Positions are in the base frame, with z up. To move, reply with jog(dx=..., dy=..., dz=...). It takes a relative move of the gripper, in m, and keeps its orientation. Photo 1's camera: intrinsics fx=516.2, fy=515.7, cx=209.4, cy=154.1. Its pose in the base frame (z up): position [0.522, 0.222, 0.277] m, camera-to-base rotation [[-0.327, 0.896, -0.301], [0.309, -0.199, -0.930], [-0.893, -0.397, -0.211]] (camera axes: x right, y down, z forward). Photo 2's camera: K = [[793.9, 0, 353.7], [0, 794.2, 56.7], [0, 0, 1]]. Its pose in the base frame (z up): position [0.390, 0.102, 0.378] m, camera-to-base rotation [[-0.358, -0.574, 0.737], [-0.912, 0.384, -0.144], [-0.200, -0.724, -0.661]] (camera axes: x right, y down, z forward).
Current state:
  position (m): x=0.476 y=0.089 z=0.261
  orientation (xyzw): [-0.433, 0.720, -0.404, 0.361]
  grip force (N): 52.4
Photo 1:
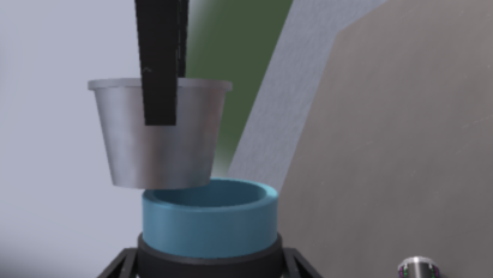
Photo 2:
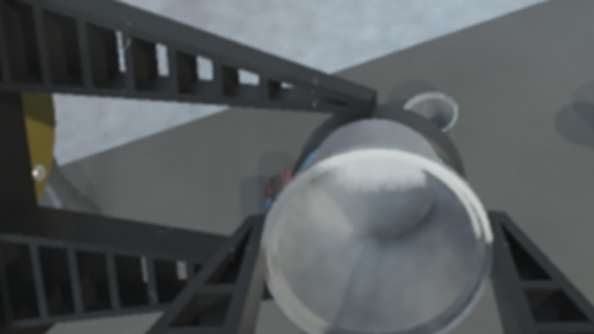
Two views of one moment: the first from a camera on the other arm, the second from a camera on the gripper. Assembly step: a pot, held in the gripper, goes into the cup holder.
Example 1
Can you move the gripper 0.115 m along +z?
jog(dx=0.000, dy=0.000, dz=0.115)
